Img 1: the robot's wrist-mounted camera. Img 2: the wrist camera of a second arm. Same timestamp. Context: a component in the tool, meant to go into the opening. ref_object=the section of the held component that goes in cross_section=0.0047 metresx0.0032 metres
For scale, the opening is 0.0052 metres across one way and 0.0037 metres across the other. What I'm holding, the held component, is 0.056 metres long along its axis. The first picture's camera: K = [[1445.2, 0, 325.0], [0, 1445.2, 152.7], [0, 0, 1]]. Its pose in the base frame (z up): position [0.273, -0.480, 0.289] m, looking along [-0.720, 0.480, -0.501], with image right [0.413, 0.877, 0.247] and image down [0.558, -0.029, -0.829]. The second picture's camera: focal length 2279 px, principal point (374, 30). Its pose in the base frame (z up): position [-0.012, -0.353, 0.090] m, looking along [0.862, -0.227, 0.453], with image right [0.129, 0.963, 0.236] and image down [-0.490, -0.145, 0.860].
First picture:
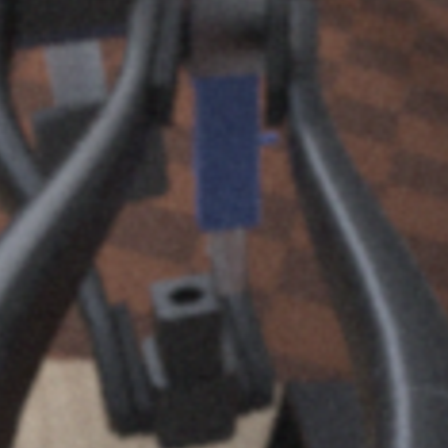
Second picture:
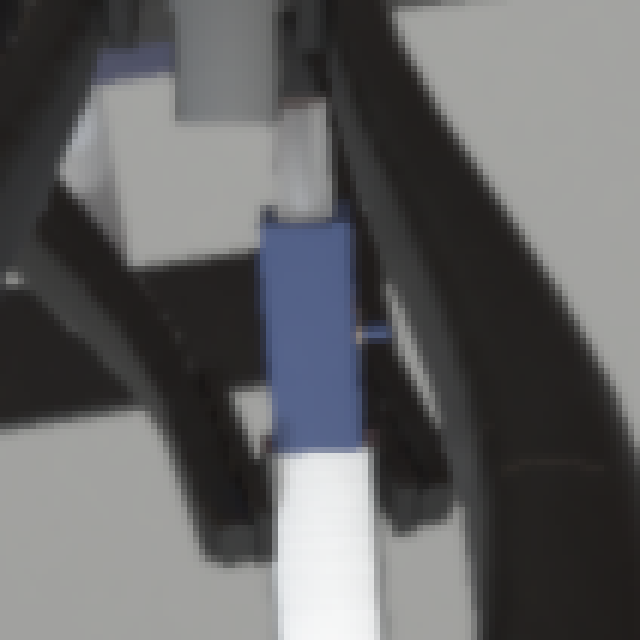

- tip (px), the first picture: (227, 288)
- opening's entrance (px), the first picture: (186, 295)
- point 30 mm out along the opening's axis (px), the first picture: (177, 106)
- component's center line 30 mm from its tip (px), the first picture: (225, 73)
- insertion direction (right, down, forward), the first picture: [-0.02, 0.80, 0.60]
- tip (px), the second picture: (297, 101)
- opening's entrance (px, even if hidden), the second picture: (229, 100)
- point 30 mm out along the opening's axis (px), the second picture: (238, 395)
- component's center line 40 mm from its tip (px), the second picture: (325, 537)
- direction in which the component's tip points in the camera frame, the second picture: [-0.05, -0.95, -0.31]
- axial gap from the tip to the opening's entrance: 0.5 mm
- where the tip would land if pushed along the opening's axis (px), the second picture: (297, 96)
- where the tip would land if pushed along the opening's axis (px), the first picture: (228, 291)
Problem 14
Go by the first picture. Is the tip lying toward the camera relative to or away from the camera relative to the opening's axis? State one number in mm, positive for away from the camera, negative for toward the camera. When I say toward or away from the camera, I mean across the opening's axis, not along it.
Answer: 0.5
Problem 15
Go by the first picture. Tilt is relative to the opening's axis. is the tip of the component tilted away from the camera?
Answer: no
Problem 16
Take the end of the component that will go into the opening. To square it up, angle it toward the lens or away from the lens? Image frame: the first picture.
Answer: Away from the lens
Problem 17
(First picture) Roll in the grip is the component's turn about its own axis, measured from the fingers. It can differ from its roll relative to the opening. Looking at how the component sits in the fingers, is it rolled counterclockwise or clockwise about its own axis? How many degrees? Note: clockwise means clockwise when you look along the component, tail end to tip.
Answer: Hard to tell from this view: somewhere between 14° clockwise and 22° counterclockwise. I'd look again from closer, or from another side.
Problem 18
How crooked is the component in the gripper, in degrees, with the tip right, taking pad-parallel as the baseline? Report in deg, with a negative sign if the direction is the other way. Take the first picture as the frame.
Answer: 0
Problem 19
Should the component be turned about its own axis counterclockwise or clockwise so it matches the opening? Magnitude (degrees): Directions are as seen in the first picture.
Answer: Unclear from this view: probably between 33° clockwise and 4° counterclockwise. A closer look or another angle would help.
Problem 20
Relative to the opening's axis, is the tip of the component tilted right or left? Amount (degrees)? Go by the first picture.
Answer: left, 1°
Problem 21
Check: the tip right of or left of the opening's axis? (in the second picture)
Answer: right
